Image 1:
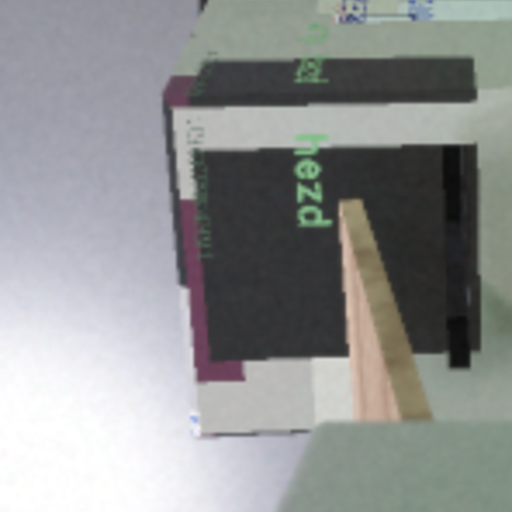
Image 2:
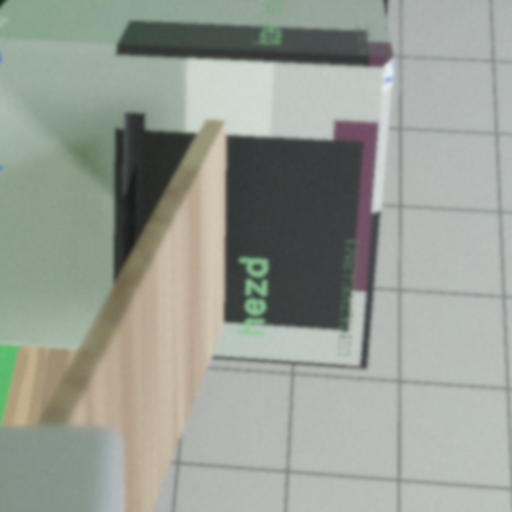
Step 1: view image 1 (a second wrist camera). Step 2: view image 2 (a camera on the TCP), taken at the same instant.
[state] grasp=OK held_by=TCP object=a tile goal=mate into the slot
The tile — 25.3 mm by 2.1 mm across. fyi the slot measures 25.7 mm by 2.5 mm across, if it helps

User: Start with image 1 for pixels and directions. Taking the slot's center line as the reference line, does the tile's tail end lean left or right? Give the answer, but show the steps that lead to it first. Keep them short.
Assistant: Tip at (357, 320)
20 mm back along its center line: (378, 399)
If it were straight, that would be at (349, 419)
The difference has a component of 28.2 px right
At about 11.54 px/mm, that's 28.2 / 11.54 = 2.4 mm
Its tail end leans asin(2.4 / 20) = 7° that way, so its tip points left
Answer: right
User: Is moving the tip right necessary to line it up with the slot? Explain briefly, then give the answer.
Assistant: Tip at (357, 320), slot at (457, 259)
Gap along the axis ≈ 8.1 mm
Pushed straight in, it lands at (360, 287)
Its miss has a component of 96.5 px left
Scale that way ≈ 9.69 px/mm
Offset = 96.5 / 9.69 = 10.0 mm
Answer: yes
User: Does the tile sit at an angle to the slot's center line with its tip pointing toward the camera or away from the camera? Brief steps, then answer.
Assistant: Tip at (357, 320)
20 mm back along its center line: (378, 399)
If it were straight, that would be at (349, 419)
The difference has a component of 18.4 px toward the camera
At about 10.01 px/mm, that's 18.4 / 10.01 = 1.8 mm
Its tail end leans asin(1.8 / 20) = 5° that way, so its tip points away from the camera
Answer: away
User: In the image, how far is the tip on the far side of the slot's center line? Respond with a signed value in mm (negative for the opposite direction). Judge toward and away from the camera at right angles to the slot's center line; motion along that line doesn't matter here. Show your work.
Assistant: Image 1: tip at (357, 320), slot at (457, 259)
Image 2: tip at (215, 225), slot at (133, 217)
Let g be the gap along the axis, d the offset away from image 1's camera, and s the offset to the right in image 1
s ≈ -10.0 mm
In image 1 it looks 5.5 mm out along the axis: 0.4 g + 0.91 d + 0.07 s = 5.5
In image 2 it looks -2.1 mm out along the axis: 0.38 g - 0.9 d + 0.23 s = -2.1
Solving: g = 8.2 mm, d = 3.2 mm
Answer: 3.2
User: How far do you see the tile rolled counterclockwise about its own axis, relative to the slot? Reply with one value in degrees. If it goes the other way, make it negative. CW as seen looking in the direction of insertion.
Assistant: 1
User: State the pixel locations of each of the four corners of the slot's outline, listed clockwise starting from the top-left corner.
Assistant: (442, 144), (466, 144), (471, 368), (448, 369)
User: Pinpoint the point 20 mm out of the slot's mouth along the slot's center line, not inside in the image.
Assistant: (462, 345)
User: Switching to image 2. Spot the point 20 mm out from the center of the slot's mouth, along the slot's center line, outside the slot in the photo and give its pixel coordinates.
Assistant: (109, 286)
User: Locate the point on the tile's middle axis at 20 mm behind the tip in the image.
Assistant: (174, 313)
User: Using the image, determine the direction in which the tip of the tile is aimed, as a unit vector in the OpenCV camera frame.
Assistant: [0.24, -0.42, 0.87]
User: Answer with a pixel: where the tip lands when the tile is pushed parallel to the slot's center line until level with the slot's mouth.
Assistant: (219, 200)
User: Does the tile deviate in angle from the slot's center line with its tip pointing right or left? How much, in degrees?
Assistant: 6 degrees right
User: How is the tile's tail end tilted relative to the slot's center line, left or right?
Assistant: left
